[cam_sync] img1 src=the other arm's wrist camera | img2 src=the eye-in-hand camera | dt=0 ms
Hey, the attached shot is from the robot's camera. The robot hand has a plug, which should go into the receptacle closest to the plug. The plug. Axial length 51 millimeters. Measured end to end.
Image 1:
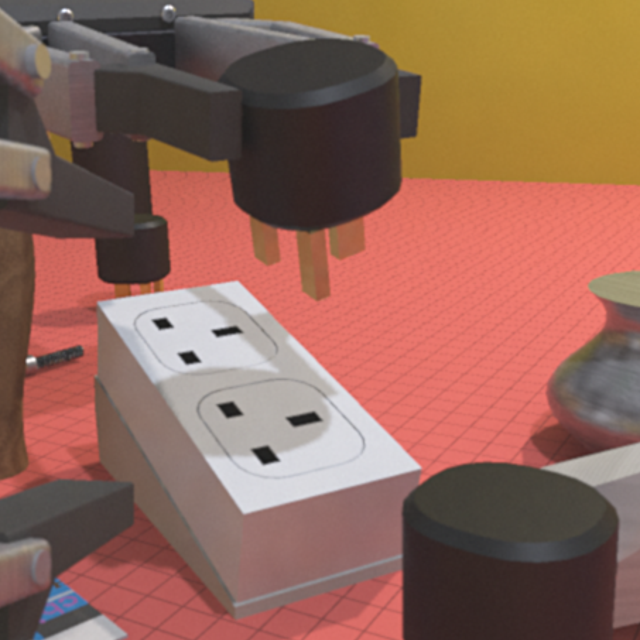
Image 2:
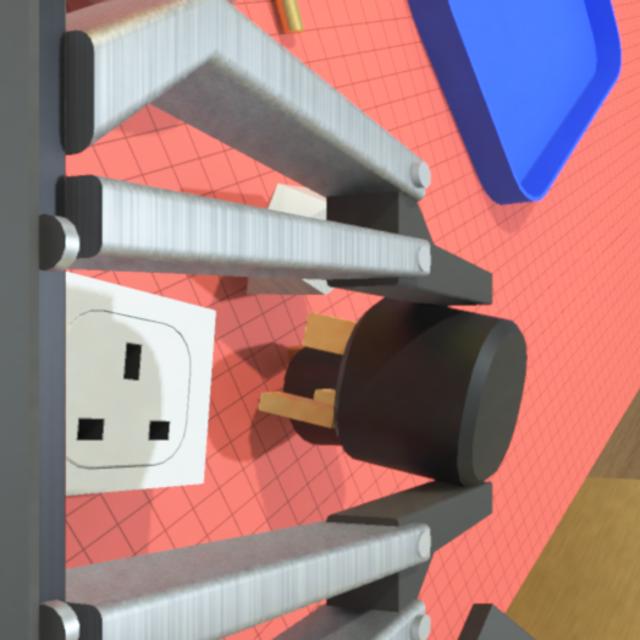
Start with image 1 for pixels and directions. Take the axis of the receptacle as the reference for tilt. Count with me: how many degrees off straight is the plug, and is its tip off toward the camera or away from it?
5.6 degrees, away from the camera.
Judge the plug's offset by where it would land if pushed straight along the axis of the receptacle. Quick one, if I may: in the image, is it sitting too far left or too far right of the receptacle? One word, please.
right
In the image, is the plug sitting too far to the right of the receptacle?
Yes
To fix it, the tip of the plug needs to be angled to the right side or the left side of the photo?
It needs to be angled to the left side.
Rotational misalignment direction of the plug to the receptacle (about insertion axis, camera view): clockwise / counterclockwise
counterclockwise
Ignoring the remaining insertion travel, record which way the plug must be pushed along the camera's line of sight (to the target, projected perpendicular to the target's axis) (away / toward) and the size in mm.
Toward, 4.5 mm
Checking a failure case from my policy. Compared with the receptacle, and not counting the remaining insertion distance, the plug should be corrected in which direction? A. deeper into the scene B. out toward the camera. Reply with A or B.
B
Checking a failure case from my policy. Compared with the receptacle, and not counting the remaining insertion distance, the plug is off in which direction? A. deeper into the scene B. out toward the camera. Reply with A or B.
A
